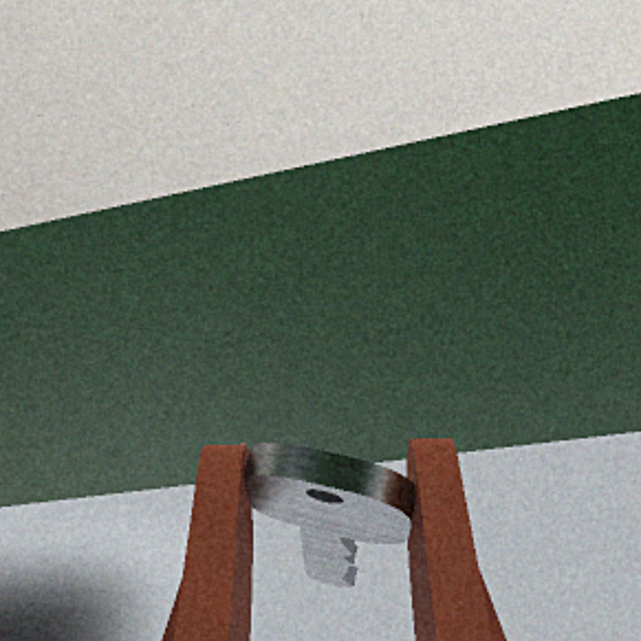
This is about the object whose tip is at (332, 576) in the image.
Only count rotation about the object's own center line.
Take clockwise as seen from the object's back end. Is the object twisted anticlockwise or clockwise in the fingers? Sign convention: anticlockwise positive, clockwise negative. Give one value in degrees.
-15
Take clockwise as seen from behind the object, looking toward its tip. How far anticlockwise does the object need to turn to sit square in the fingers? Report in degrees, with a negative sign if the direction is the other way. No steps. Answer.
15
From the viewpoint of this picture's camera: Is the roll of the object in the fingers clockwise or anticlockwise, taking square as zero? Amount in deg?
15° clockwise
